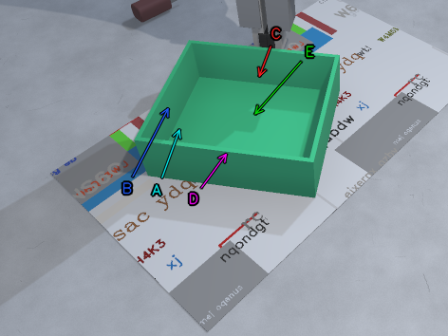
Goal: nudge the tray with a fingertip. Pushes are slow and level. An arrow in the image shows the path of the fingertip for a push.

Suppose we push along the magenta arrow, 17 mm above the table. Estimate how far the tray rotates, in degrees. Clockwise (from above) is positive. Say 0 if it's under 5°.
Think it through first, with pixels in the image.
The push goes from (201, 187) to (226, 154).
In the image, it goes mostly up.
The center of mass is at (248, 118).
The push's line passes through the center of mass.
Pushing up, through the center of mass, slides it with almost no turn.
Answer: 0
